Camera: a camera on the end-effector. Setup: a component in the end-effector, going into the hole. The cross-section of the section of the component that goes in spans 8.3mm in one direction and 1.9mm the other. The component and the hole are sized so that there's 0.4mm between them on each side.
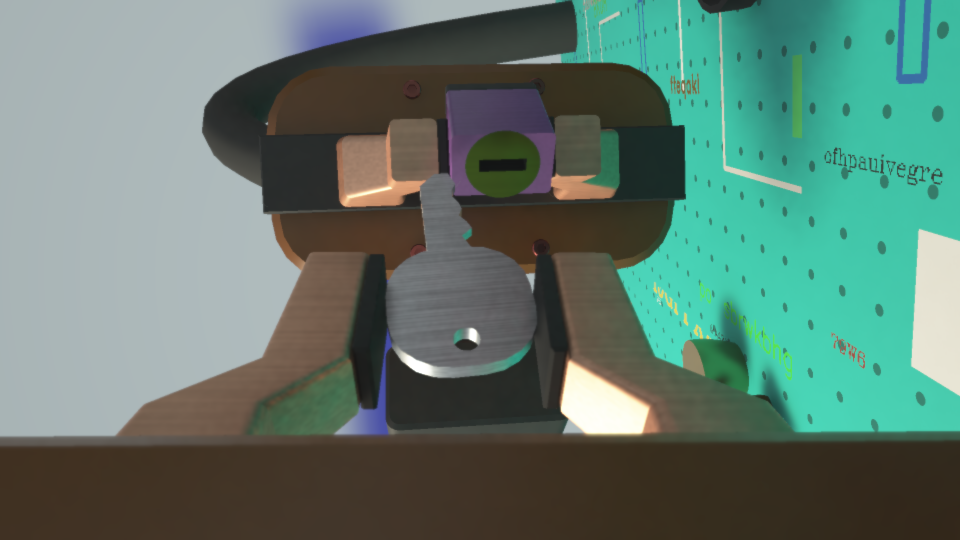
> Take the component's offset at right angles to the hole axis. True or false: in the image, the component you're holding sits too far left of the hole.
True
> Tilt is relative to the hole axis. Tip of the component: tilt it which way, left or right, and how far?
2° to the right
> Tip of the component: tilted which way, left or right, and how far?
2° to the left
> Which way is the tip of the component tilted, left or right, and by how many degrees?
Left, 2 degrees
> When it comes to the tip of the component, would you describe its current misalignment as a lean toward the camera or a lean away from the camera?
Toward
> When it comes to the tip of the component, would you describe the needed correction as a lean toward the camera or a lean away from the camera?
Away
